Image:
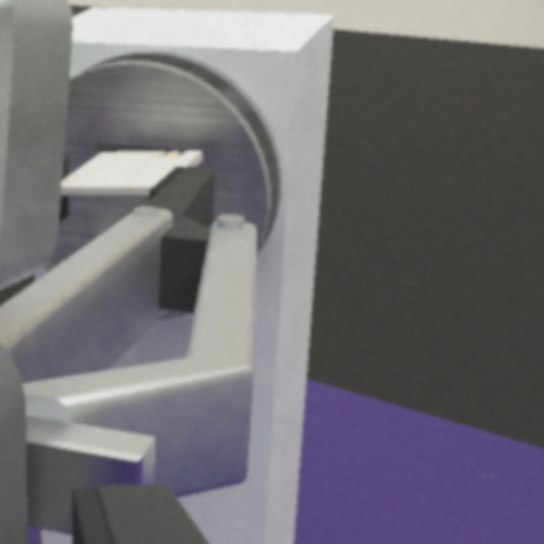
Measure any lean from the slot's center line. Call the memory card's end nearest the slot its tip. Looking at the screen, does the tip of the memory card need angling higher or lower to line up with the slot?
Higher

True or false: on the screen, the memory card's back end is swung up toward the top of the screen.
True

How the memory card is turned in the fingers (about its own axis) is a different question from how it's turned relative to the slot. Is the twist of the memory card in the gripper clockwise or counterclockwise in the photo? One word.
counterclockwise

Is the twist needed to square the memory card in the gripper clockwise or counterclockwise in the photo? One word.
clockwise

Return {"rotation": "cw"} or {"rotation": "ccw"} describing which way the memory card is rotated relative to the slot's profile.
{"rotation": "ccw"}

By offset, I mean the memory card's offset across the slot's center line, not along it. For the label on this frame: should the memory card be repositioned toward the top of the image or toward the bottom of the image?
Bottom

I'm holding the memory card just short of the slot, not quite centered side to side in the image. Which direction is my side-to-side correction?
Leftward.

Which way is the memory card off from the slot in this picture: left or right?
right

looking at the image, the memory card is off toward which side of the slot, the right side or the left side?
the right side
